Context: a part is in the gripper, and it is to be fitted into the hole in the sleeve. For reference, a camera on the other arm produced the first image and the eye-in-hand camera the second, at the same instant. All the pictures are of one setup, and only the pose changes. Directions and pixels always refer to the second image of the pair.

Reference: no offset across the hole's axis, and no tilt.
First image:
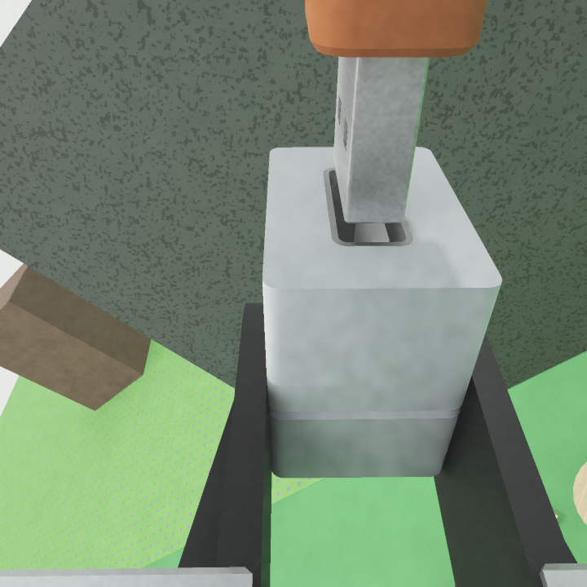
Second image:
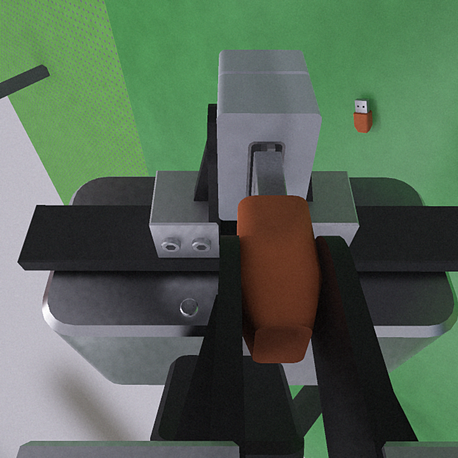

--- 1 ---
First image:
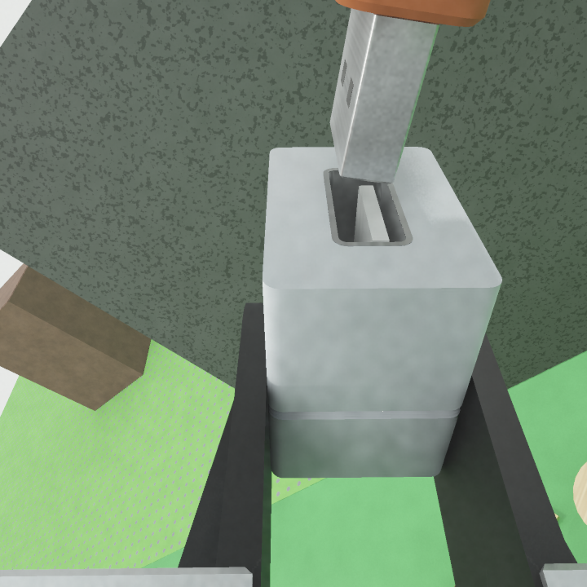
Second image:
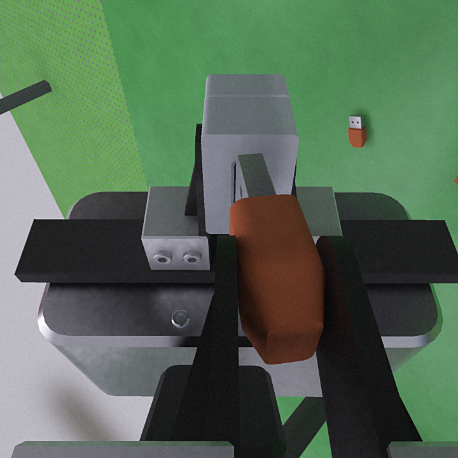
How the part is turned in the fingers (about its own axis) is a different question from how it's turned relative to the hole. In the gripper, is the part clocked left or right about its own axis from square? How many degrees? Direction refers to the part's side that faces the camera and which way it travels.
0°

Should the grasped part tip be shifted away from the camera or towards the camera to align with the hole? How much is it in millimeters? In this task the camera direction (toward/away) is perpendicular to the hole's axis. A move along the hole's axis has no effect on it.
4 mm away

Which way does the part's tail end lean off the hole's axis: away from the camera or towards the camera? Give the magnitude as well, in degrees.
1° away

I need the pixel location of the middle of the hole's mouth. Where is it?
(247, 190)

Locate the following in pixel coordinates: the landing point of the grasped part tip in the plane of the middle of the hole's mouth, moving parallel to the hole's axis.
(247, 171)

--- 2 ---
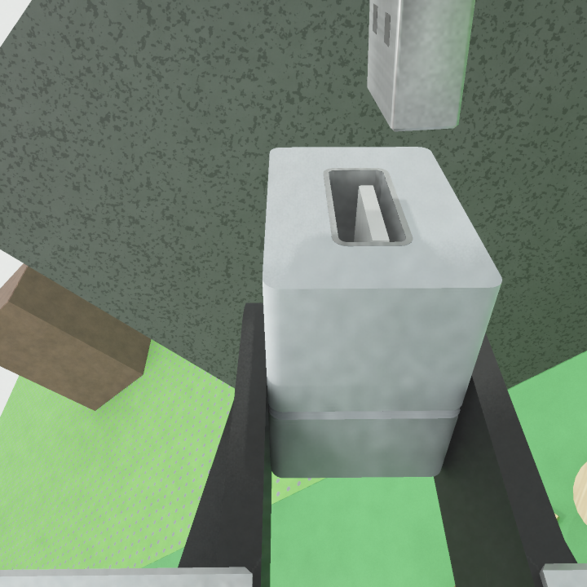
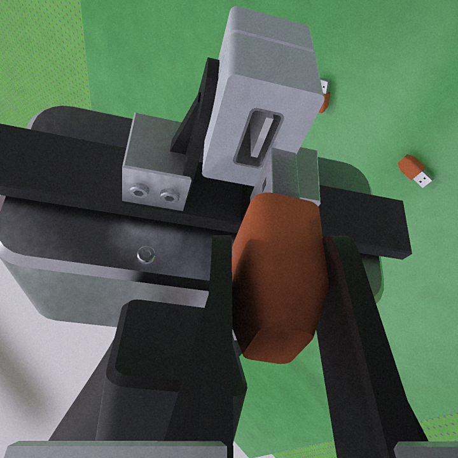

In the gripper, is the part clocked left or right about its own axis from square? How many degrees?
14° right

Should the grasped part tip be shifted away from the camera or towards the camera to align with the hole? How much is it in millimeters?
1 mm towards

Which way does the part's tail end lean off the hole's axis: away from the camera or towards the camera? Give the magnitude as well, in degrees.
4° towards

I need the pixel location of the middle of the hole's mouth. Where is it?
(257, 140)

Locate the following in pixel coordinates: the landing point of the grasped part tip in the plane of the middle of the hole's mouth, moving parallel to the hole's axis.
(269, 144)

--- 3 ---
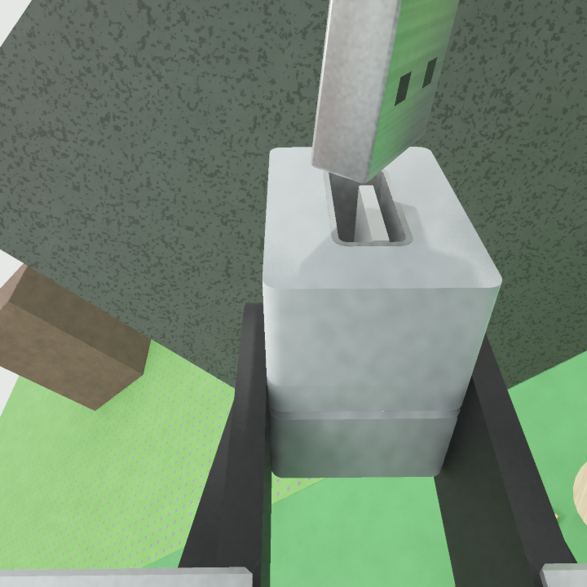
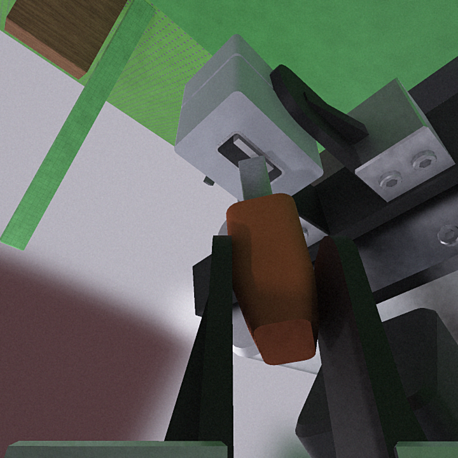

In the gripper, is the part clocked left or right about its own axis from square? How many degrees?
14° left

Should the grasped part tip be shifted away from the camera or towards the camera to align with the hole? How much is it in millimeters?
1 mm towards

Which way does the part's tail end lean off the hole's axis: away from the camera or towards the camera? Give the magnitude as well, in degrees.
3° towards

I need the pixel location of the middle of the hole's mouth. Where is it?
(250, 161)

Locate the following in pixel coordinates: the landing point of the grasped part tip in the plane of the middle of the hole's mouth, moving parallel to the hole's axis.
(256, 166)
